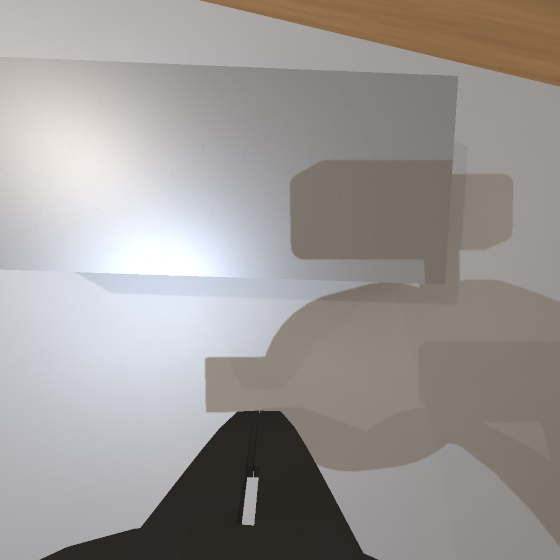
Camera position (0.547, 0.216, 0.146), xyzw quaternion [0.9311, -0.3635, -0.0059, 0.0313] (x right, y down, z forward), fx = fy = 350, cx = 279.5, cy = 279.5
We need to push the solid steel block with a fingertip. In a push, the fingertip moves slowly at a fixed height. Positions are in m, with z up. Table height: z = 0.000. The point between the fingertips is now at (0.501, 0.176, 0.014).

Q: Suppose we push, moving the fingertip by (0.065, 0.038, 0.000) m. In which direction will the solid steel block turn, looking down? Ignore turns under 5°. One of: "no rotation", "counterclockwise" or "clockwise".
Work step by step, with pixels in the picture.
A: The push goes from (259, 415) to (318, 228).
In the picture, it goes mostly up.
The center of mass is at (231, 185).
The push's line passes right of the center of mass.
Pushing up, right of the center of mass, turns it counterclockwise.
Answer: counterclockwise
